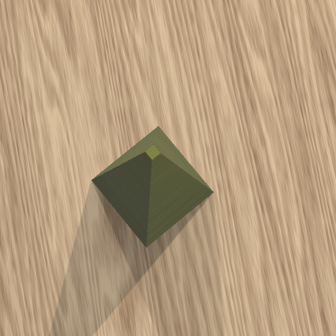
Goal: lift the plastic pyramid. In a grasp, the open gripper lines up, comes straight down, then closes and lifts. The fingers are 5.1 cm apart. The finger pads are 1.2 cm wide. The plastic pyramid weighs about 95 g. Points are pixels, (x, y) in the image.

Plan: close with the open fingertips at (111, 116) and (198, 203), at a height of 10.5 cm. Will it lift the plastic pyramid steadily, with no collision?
Yes
